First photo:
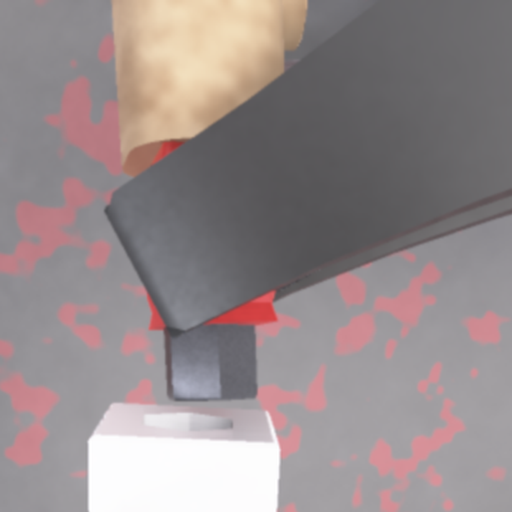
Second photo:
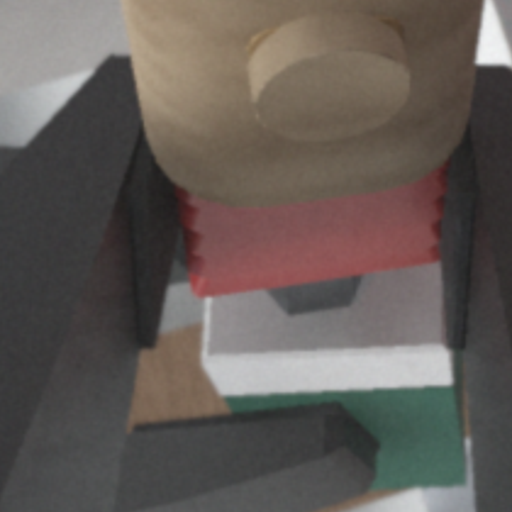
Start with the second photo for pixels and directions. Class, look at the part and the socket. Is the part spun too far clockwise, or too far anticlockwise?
anticlockwise
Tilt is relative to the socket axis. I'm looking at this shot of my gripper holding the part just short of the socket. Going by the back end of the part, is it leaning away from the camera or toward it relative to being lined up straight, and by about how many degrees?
Away from the camera, 2.1°
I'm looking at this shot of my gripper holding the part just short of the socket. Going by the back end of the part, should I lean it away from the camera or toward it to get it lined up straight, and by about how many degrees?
Toward the camera, 2.1°
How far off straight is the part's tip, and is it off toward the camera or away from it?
2.1°, toward the camera
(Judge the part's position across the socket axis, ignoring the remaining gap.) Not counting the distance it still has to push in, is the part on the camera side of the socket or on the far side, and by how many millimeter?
On the camera side, 1.9 mm.
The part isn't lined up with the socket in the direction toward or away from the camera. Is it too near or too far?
Too near
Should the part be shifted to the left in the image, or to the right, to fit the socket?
It should be shifted to the right.
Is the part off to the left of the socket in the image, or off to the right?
It's off to the left.
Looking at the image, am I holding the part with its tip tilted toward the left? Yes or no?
Yes
